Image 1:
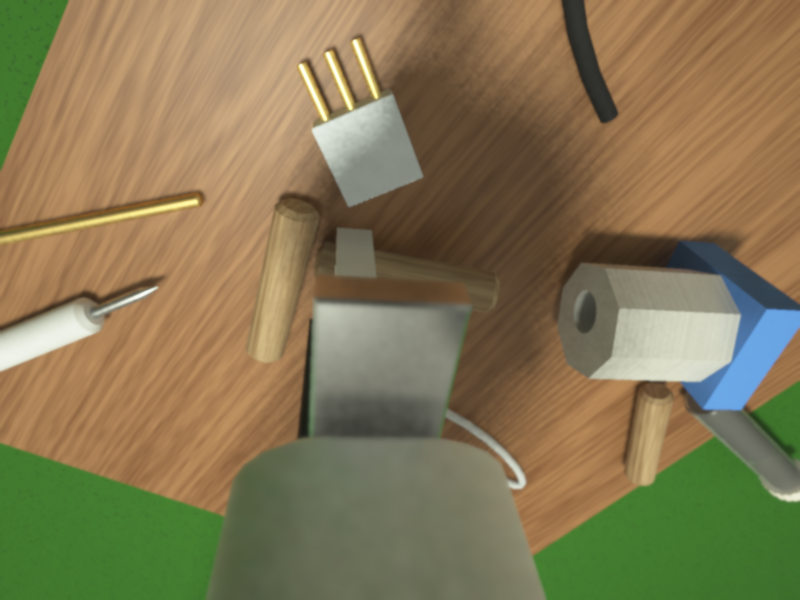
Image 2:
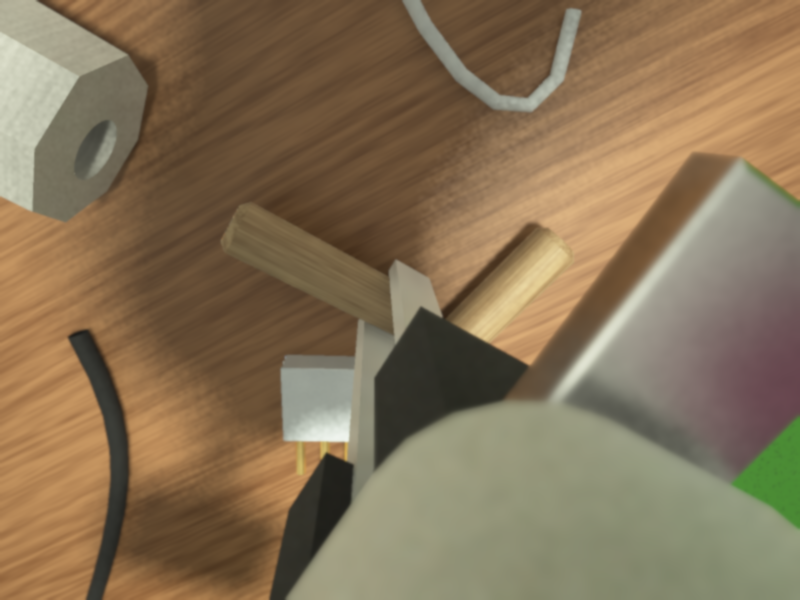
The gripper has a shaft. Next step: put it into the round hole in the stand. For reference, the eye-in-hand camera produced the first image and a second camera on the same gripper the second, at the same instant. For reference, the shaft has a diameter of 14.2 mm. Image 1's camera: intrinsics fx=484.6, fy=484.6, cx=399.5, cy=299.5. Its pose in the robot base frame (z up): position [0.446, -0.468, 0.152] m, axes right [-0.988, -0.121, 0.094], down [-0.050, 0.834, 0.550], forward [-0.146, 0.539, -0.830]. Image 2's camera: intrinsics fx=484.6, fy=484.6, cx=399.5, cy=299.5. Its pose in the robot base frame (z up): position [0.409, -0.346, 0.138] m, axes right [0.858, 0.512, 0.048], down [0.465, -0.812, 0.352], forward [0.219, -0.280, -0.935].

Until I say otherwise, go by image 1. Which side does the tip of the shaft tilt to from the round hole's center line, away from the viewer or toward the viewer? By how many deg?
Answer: toward, 7°
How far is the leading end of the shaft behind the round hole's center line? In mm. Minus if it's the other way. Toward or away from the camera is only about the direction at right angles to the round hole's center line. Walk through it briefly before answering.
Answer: Image 1: tip at (495, 293), round hole at (584, 312)
Image 2: tip at (230, 223), round hole at (96, 150)
Let g be the gap along the axis, d the offset away from image 1's camera, and s the offset downward in image 1
s ≈ -4.8 mm
In image 1 it looks 28.7 mm out along the axis: 0.87 g + 0.49 d + 0.01 s = 28.7
In image 2 it looks 0.2 mm across the axis (down is positive): -0.77 d - 0.64 s = 0.2
Solving: g = 30.9 mm, d = 3.7 mm
Answer: +3.7
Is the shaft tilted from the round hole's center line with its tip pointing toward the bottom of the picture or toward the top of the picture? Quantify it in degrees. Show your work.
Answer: Tip at (495, 293)
50 mm back along its center line: (350, 267)
If it were straight, that would be at (348, 285)
The difference has a component of 18.8 px toward the top of the picture
At about 3.01 px/mm, that's 18.8 / 3.01 = 6.2 mm
Its tail end leans asin(6.2 / 50) = 7° that way, so its tip points toward the bottom of the picture
Answer: down, 7°
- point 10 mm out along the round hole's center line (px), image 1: (557, 310)
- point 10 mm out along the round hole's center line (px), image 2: (140, 174)
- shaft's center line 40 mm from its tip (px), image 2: (366, 293)
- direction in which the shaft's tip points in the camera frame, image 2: [-0.82, -0.43, -0.39]
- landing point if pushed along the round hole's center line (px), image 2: (106, 157)
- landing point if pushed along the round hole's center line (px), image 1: (579, 297)
